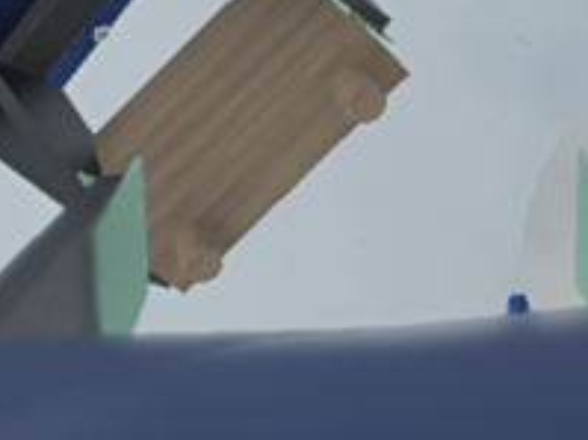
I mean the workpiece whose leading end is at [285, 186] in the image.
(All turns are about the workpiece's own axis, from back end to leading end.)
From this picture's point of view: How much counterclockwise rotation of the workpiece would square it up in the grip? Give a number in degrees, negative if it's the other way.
+8
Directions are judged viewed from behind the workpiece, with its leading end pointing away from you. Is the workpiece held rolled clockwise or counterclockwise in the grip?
Counterclockwise
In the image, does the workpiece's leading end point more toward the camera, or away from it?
Toward
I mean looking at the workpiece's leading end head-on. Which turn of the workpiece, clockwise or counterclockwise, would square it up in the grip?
Counterclockwise
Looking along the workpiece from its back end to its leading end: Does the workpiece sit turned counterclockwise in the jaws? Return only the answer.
Yes
